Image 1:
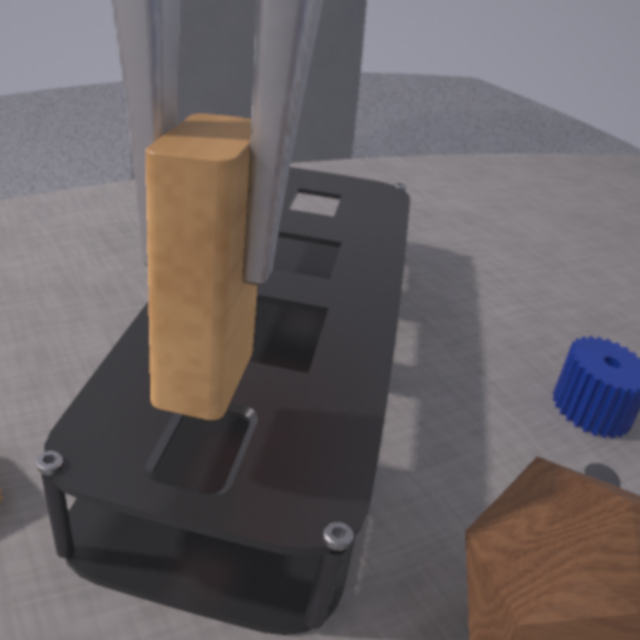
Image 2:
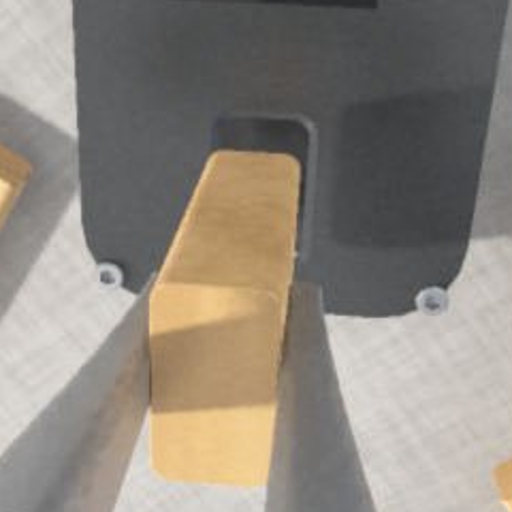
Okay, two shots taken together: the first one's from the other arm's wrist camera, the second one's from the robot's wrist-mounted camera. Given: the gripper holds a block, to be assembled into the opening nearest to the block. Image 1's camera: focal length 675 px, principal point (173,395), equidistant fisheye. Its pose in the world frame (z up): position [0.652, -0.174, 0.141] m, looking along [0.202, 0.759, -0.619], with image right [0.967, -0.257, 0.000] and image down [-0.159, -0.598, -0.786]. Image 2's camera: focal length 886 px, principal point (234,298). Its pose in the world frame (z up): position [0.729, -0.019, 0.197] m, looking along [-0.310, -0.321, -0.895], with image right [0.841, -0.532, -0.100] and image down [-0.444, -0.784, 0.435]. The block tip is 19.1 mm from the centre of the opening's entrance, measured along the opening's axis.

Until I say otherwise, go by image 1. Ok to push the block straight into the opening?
Yes. It's lined up and straight, so slide it straight in.
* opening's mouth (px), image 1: (203,441)
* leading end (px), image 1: (204,375)
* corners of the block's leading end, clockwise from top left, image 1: (190,335), (254,348), (220,423), (147,406)
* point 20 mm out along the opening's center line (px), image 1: (206,373)
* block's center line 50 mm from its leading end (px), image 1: (210,153)
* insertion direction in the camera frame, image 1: [0.00, 0.79, 0.62]
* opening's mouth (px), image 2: (261,194)
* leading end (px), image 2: (250,229)
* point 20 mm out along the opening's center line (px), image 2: (253,232)
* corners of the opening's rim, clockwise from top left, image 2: (220,117), (310,122), (299,266), (216,260)
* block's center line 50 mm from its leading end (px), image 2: (216,376)
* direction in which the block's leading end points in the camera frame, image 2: [0.10, -0.43, 0.90]
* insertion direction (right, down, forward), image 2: [0.10, -0.43, 0.89]
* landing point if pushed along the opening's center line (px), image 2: (259,193)
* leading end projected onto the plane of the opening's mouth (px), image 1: (201,441)
